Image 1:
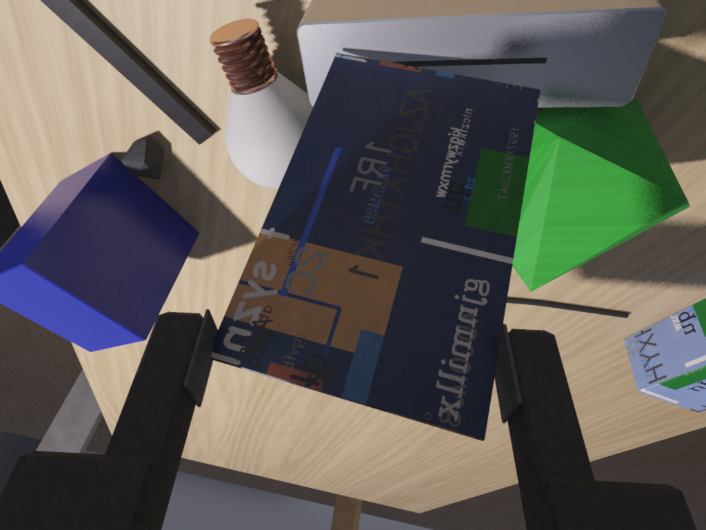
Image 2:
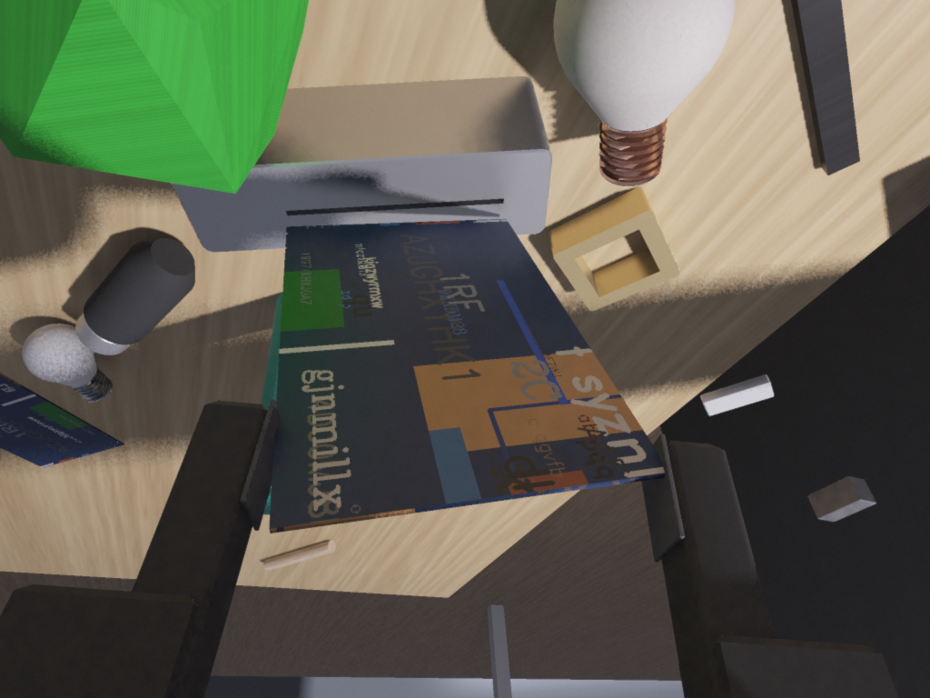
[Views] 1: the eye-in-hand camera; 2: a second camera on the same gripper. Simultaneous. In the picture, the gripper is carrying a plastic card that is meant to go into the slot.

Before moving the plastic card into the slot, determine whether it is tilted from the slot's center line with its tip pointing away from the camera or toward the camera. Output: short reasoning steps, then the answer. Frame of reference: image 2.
Tip at [400, 223]
50 mm back along its center line: [436, 341]
If it were straight, that would be at [397, 391]
The difference has a component of 41.2 px toward the camera
At about 3.25 px/mm, that's 41.2 / 3.25 = 12.7 mm
Its rear end leans asin(12.7 / 50) = 15° that way, so its tip points away from the camera
=> Away
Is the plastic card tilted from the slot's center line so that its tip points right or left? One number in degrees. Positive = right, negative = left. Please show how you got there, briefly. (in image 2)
Tip at [400, 223]
50 mm back along its center line: [436, 341]
If it were straight, that would be at [397, 391]
The difference has a component of 36.3 px right
At about 5.4 px/mm, that's 36.3 / 5.4 = 6.7 mm
Its rear end leans asin(6.7 / 50) = 8° that way, so its tip points left
=> -8
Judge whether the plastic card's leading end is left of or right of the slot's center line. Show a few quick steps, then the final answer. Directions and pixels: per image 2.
Tip at [400, 223], slot at [395, 207]
Gap along the axis ≈ 5.8 mm
Pushed straight in, it lands at [400, 209]
Its miss has a component of 5.4 px right
Scale that way ≈ 4.0 px/mm
Offset = 5.4 / 4.0 = 1.4 mm
=> Right
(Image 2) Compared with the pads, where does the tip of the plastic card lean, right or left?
Left
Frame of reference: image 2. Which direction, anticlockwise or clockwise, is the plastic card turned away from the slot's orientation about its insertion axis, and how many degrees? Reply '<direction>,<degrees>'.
clockwise,7
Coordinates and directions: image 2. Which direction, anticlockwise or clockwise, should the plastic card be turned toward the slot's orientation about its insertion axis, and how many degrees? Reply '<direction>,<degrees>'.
anticlockwise,7
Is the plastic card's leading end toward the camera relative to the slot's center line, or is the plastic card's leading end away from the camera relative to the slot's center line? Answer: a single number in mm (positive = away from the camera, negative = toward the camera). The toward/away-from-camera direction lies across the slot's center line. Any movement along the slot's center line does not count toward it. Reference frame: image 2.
+0.5
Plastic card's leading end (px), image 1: [434, 71]
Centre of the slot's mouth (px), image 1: [440, 63]
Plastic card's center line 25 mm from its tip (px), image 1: [413, 145]
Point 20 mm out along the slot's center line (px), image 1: [438, 103]
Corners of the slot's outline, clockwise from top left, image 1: [343, 62], [544, 57], [542, 63], [344, 68]
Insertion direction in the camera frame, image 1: [0.15, -0.77, 0.62]
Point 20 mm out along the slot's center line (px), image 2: [393, 261]
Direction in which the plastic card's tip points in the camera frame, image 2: [-0.22, -0.59, 0.78]
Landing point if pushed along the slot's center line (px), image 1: [435, 60]
